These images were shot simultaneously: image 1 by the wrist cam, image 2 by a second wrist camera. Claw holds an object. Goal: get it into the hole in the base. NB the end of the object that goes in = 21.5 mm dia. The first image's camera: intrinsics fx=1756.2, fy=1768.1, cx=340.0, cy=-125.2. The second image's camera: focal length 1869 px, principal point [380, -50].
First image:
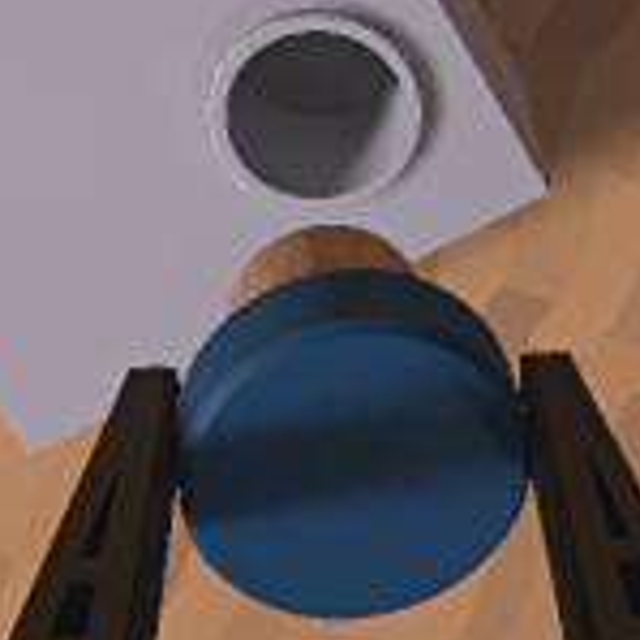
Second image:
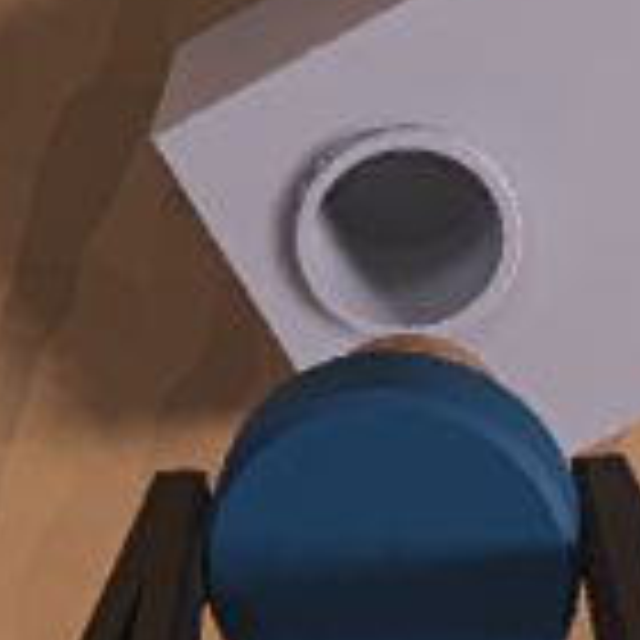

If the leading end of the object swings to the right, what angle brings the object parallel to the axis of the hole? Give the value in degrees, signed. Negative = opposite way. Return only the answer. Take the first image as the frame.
6

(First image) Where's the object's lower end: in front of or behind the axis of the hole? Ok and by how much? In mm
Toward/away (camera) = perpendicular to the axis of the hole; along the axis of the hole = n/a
0 mm

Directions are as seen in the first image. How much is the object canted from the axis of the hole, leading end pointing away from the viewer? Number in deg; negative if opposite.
-3

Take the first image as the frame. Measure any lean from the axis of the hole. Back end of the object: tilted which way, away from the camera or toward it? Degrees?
Away from the camera, 3°

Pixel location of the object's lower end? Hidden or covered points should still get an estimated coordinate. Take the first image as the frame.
[325, 310]

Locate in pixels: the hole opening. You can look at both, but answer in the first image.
[315, 116]

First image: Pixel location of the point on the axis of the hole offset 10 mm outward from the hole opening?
[316, 152]

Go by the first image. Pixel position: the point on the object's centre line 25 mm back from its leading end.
[358, 479]

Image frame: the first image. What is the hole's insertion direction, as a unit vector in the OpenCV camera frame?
[-0.02, -0.29, 0.96]

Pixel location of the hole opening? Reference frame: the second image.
[407, 239]

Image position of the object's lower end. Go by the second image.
[412, 430]

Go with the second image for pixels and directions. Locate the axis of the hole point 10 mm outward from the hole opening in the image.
[410, 274]

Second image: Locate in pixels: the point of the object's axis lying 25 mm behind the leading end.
[388, 573]

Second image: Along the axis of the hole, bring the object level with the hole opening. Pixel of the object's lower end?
[400, 239]

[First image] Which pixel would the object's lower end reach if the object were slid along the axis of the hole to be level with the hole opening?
[322, 115]
